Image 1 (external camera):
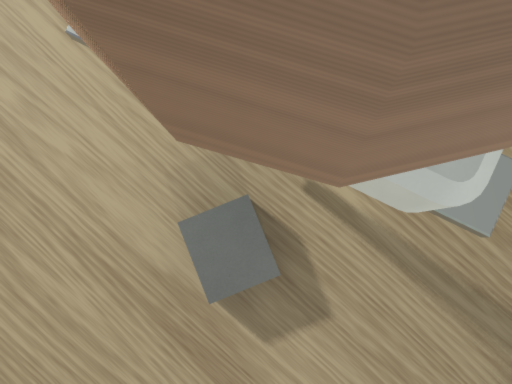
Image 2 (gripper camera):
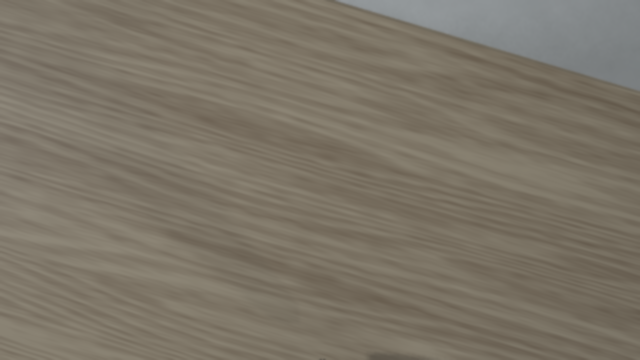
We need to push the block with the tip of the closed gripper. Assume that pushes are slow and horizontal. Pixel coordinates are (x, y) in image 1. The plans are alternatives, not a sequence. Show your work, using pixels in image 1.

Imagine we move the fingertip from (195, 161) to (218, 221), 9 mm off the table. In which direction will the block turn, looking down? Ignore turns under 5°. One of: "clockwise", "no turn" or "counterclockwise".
Center of mass: (229, 248)
The line of the push goes through the center of mass.
That leaves almost no lever to turn it.
Answer: no turn

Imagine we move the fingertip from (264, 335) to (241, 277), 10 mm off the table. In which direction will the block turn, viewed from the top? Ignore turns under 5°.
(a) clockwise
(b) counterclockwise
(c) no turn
Center of mass: (229, 248)
The line of the push goes through the center of mass.
That leaves almost no lever to turn it.
Answer: c
